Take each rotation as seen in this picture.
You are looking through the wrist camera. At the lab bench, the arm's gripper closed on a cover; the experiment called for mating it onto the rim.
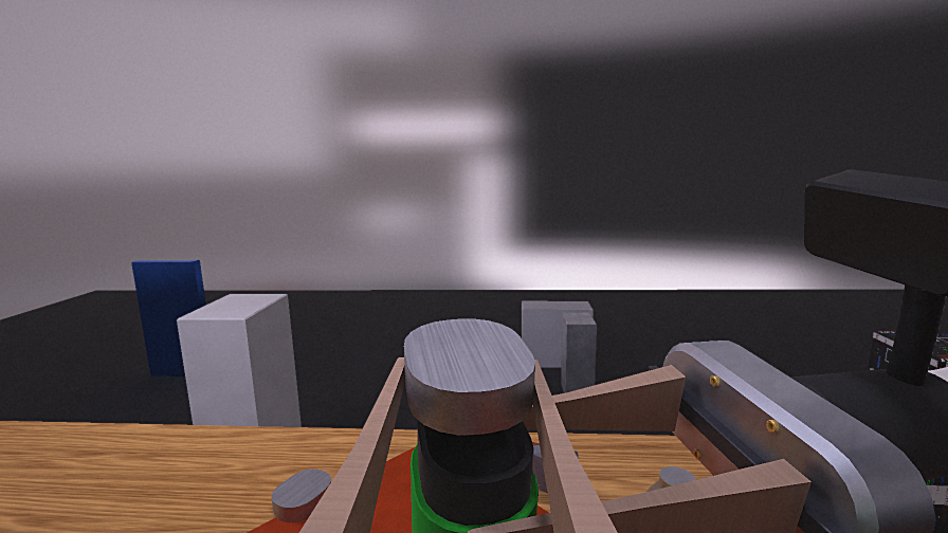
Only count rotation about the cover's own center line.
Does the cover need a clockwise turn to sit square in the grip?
yes
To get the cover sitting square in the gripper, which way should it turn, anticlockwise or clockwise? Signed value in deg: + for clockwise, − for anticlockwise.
13
